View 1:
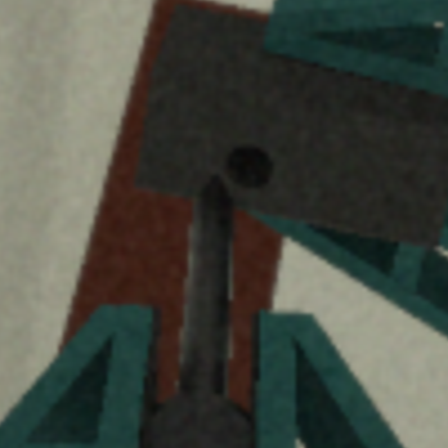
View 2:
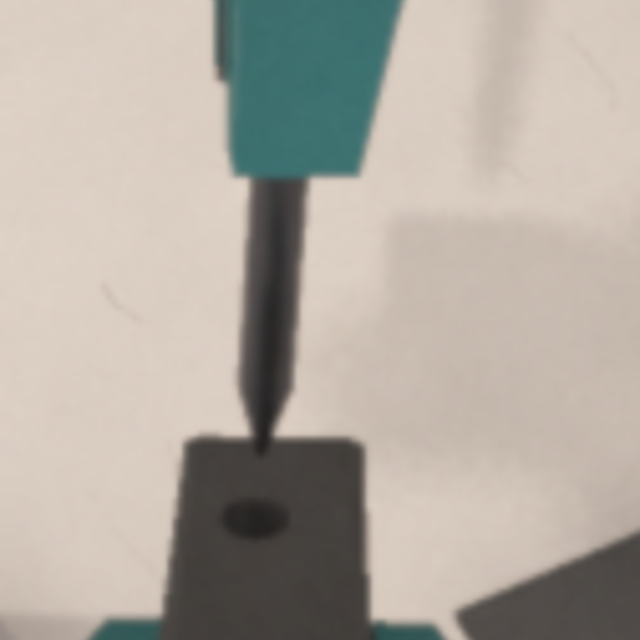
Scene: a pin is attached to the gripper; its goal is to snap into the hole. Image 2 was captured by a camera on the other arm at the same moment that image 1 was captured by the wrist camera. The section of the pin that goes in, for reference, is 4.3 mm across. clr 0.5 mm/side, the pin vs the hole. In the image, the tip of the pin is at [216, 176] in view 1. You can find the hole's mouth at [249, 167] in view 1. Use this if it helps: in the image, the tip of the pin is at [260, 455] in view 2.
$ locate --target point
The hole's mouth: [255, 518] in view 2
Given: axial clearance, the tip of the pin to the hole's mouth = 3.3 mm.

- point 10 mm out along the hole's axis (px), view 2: [255, 399]
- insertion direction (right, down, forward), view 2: [0.00, 0.96, 0.30]
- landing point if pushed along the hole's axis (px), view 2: [260, 492]
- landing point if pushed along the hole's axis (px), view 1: [220, 159]

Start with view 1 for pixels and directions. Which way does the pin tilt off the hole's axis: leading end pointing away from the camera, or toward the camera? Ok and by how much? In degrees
away, 4°

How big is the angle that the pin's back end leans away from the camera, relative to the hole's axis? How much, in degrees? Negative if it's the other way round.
-4

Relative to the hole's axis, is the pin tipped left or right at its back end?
right

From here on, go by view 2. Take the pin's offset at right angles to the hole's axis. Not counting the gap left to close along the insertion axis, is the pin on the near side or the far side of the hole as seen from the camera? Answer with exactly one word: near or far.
far

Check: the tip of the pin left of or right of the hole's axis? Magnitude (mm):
right, 0.4 mm
